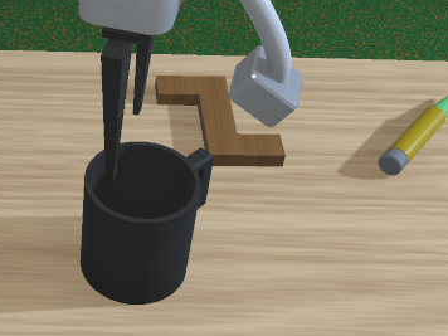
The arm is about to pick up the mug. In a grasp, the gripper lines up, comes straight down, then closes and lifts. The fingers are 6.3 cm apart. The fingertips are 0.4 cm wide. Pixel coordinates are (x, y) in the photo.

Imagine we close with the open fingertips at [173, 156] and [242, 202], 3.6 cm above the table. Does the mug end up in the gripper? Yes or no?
No
